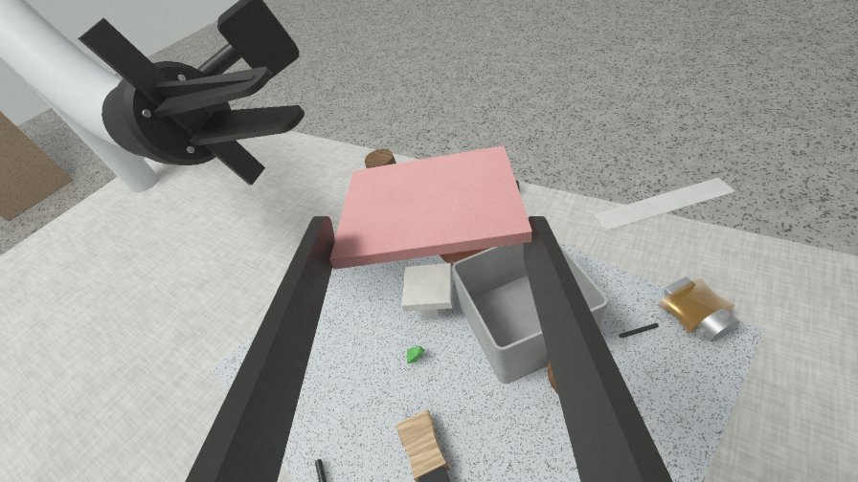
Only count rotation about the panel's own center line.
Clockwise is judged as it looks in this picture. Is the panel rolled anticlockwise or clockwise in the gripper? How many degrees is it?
10° anticlockwise

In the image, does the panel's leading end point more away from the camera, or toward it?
Away
